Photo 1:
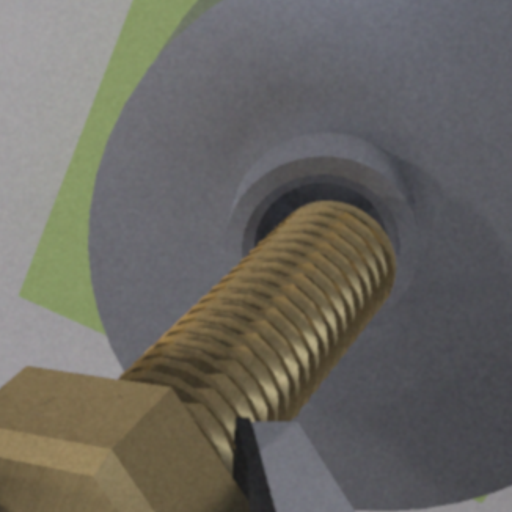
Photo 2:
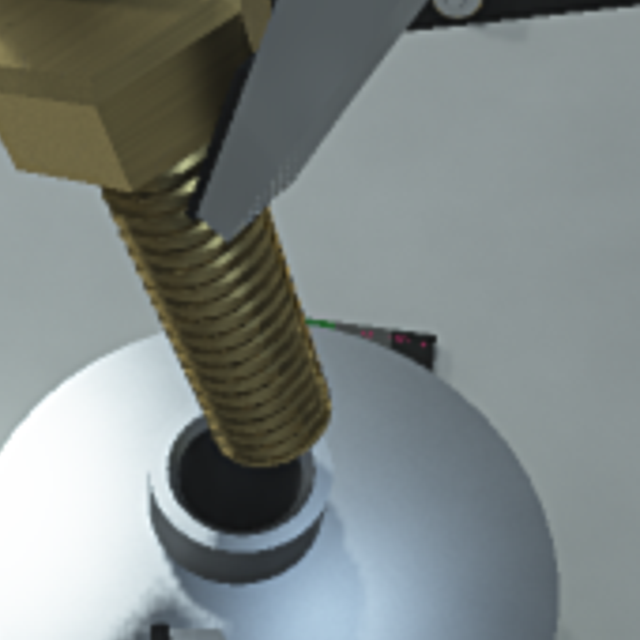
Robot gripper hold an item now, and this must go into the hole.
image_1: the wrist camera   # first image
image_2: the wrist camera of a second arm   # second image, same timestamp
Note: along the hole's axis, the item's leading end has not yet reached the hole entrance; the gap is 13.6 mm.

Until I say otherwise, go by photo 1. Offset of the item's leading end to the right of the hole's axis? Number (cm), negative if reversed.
+0.25
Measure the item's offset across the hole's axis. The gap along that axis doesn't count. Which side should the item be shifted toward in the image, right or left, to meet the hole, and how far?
Left, 2.5 mm
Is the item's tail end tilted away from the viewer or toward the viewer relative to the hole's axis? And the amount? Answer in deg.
5.1 degrees away
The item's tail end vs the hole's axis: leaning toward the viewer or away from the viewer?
Away
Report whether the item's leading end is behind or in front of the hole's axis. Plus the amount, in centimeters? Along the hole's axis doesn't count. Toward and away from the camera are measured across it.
0.37 cm in front
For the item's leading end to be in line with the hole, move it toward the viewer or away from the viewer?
Away
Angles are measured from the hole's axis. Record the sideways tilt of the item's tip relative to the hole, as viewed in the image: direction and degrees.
Right, 20.4°
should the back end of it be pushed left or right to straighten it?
right
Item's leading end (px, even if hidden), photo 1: (335, 260)
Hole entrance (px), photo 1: (319, 250)
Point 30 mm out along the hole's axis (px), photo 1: (313, 327)
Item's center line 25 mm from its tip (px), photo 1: (265, 336)
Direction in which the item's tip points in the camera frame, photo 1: [0.52, -0.51, 0.68]
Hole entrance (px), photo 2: (240, 469)
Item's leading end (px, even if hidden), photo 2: (273, 419)
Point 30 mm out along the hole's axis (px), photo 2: (255, 369)
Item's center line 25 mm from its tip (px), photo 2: (231, 312)
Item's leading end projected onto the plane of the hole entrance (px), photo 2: (265, 461)
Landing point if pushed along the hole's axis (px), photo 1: (336, 228)
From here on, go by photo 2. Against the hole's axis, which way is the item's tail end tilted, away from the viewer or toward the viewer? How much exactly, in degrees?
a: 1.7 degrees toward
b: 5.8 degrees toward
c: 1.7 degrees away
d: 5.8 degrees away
d
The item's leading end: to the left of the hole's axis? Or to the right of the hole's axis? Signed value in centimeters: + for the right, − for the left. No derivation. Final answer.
+0.39
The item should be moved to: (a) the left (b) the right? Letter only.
a
